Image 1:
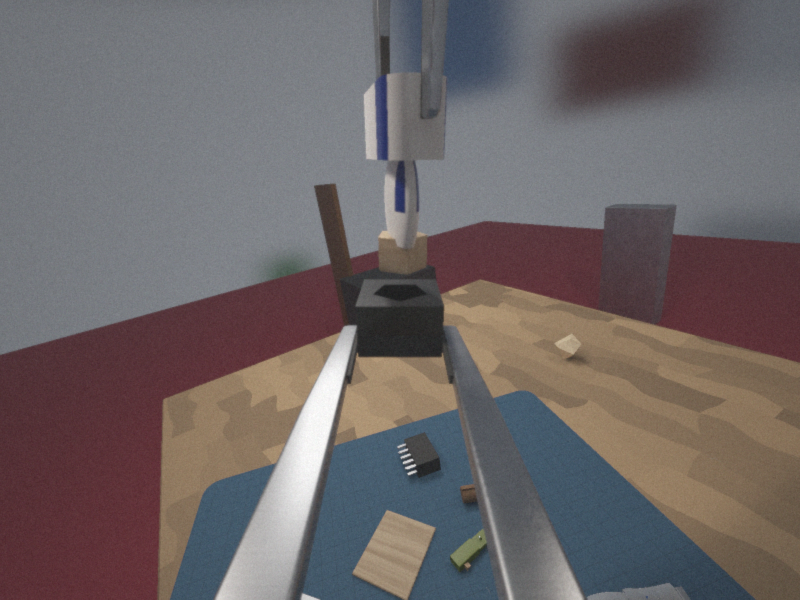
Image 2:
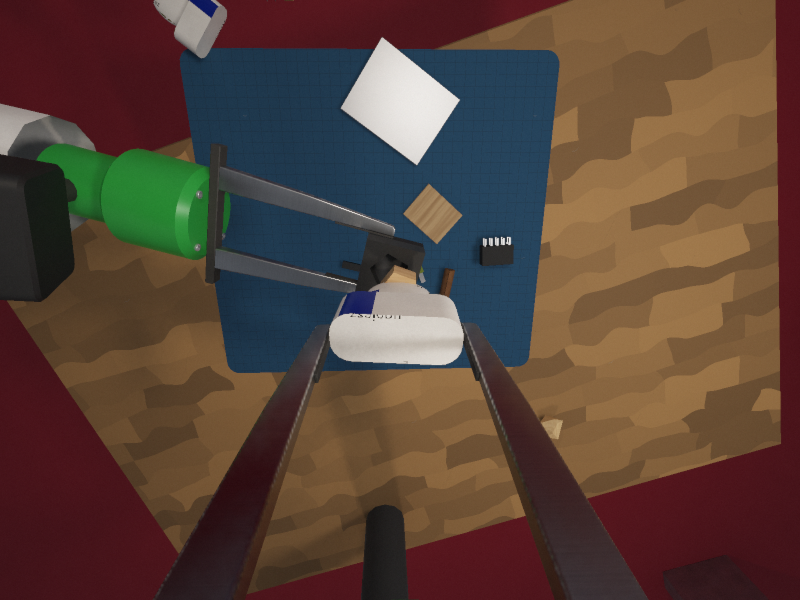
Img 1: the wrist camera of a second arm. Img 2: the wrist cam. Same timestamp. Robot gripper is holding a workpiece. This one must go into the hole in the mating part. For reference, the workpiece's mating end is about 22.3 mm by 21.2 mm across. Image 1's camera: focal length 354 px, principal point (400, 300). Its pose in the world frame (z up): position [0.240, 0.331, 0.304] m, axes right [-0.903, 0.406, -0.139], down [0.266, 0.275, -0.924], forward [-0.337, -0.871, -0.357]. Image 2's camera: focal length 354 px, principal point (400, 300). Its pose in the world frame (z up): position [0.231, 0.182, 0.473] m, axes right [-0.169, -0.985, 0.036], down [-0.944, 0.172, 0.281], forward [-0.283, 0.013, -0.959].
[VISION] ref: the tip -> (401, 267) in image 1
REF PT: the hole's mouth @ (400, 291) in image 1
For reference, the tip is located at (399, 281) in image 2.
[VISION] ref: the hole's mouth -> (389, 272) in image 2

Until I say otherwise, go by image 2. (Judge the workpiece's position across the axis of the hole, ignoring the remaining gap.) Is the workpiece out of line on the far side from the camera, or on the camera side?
On the far side from the camera, 2.4 mm.
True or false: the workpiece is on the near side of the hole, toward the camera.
False
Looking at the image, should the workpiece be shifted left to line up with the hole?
Yes
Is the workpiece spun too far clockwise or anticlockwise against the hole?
anticlockwise
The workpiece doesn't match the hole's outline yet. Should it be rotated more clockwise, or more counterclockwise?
It should be rotated more clockwise.
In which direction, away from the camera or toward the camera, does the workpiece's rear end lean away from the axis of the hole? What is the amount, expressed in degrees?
toward, 1°
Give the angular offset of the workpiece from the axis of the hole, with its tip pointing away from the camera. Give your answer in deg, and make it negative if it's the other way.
+1
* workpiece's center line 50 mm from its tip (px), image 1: (400, 151)
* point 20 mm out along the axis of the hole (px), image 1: (400, 248)
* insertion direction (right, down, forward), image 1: [0.00, 0.94, 0.35]
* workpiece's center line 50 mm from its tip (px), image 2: (397, 317)
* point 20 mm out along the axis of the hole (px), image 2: (389, 284)
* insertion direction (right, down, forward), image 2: [-0.01, -0.41, 0.91]
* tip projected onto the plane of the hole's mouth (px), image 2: (399, 276)
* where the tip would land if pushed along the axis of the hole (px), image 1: (401, 286)
